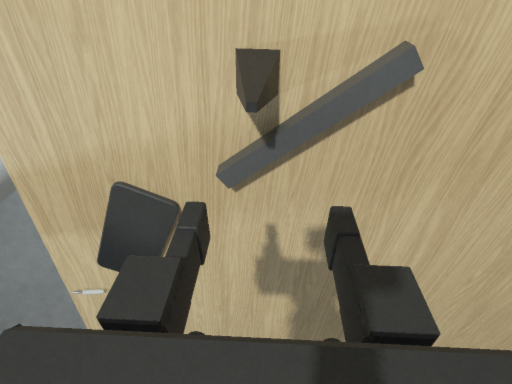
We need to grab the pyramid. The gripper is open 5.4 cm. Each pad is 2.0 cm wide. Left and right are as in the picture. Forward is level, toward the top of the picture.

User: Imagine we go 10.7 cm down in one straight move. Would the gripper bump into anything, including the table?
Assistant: No
